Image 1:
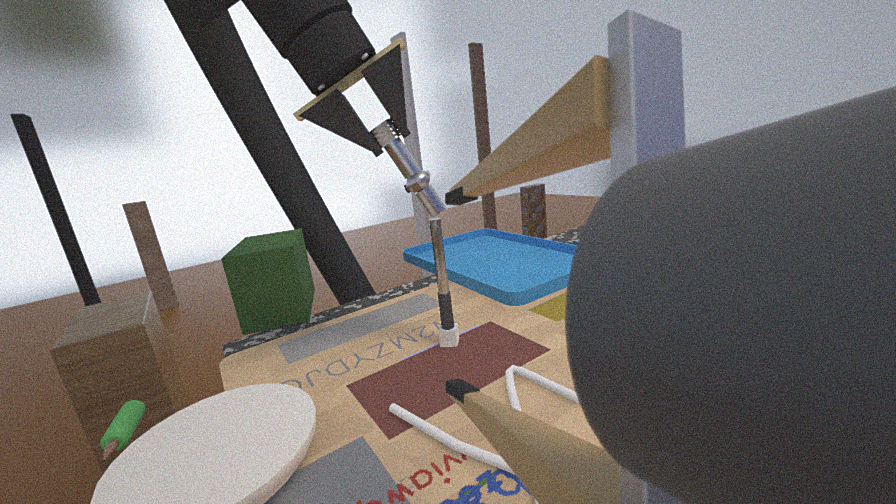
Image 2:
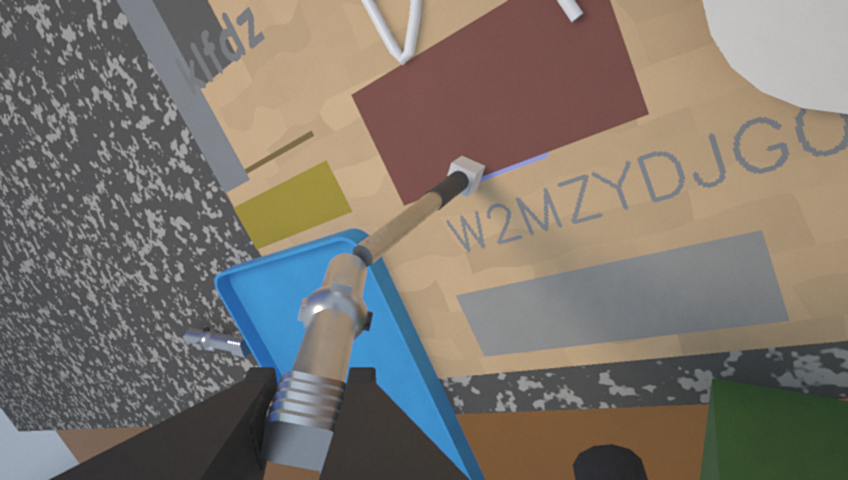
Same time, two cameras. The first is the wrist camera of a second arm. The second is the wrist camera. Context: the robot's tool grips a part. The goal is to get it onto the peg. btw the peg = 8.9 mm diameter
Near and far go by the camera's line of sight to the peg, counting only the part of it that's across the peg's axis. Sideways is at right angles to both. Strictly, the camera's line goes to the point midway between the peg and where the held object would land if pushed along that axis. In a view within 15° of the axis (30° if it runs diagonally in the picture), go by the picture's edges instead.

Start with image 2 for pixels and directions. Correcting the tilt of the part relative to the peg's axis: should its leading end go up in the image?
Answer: No
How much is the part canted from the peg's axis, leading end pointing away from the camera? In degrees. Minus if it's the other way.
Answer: +21
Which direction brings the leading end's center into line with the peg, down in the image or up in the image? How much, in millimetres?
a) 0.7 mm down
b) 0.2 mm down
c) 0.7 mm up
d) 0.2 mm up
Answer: c
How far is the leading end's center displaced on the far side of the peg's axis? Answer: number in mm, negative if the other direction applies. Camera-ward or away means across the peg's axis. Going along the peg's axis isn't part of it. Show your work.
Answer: Image 2: leading end at (347, 270), peg at (362, 256)
Image 1: leading end at (438, 211), peg at (434, 218)
Let g be the gap along the axis, d the offset away from image 2's camera, and s the offset downward in image 2
s ≈ 0.7 mm
In image 2 it looks 7.4 mm out along the axis: 0.69 g + 0.72 d = 7.4
In image 1 it looks 5.2 mm out along the axis: 0.98 g + 0.13 d + 0.13 s = 5.2
Solving: g = 4.4 mm, d = 6.1 mm
Answer: +6.1
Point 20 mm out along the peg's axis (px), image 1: (431, 193)
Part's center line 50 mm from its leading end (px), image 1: (401, 157)
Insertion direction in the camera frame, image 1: [0.11, 0.96, 0.27]
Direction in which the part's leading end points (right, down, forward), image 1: [0.55, 0.79, 0.29]
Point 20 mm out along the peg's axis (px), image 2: (329, 282)
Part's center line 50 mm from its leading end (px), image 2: (322, 361)
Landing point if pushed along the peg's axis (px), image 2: (354, 264)
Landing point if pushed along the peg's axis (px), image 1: (439, 217)
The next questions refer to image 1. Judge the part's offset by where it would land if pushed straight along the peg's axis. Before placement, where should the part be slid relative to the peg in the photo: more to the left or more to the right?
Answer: It should be slid more to the left.
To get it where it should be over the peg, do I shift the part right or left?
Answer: left
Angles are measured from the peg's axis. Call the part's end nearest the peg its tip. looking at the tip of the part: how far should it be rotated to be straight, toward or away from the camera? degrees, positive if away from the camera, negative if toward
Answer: -3°
